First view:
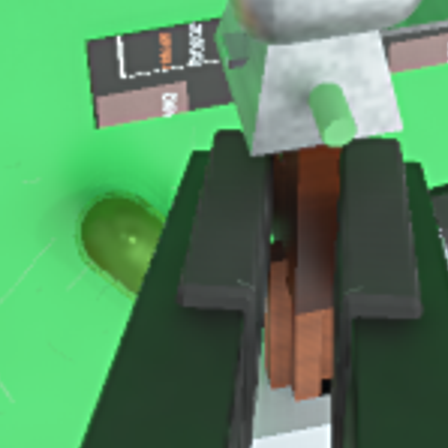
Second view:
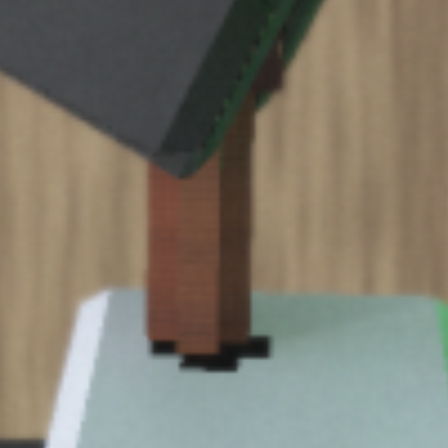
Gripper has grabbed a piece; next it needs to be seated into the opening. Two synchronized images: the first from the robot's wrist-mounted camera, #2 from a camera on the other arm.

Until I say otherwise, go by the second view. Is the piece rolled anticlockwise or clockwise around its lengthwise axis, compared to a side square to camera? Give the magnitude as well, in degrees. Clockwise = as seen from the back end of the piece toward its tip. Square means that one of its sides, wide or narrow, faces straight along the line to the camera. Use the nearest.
Clockwise, 2°
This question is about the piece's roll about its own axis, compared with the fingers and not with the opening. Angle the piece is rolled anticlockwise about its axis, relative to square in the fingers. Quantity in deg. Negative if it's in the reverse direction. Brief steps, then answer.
Across its tip, its midline runs from (147, 333) to (249, 335)
Square in the fingers, that would run from (150, 327) to (247, 341)
So it's rolled about 17° anticlockwise
Answer: 17
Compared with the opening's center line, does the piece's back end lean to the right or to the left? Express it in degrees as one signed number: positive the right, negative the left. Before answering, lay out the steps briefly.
Tip at (198, 334)
10 mm back along its center line: (200, 171)
If it were straight, that would be at (200, 172)
The difference has a component of 0.0 px to the left
At about 17.64 px/mm, that's 0.0 / 17.64 = 0.0 mm
Its back end leans asin(0.0 / 10) = 0° that way
Answer: 0
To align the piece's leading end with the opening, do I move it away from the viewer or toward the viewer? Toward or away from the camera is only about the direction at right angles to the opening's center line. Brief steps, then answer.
The second view: tip at (198, 334), opening at (211, 346)
The first view: tip at (299, 373), opening at (309, 365)
Let g be the gap along the axis, d the offset away from the second view's camera, and s the offset to the right in the second view
s ≈ -0.7 mm
In the second view it looks 0.7 mm out along the axis: 0.92 g + 0.4 d = 0.7
In the first view it looks -0.9 mm across the axis (right is positive): -0.95 d - 0.31 s = -0.9
Solving: g = 0.2 mm, d = 1.2 mm
Answer: Toward
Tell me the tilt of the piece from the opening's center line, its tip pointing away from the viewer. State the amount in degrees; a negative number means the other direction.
-1
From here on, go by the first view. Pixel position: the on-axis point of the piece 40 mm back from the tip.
(306, 58)
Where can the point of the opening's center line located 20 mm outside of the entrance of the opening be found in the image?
(316, 224)
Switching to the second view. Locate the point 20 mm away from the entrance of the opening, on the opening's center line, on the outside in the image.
(216, 9)
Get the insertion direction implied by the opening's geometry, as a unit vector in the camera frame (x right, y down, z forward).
[-0.02, 0.93, 0.36]
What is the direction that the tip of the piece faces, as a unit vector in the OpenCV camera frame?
[-0.02, 0.94, 0.35]
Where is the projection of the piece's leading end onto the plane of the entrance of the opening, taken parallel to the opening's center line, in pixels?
(198, 337)
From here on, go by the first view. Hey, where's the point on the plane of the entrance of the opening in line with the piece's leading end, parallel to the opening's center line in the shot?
(299, 375)
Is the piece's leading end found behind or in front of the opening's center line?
In front
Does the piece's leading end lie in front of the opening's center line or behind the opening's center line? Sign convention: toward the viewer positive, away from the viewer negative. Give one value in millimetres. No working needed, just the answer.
1.1
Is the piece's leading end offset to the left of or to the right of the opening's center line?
Left
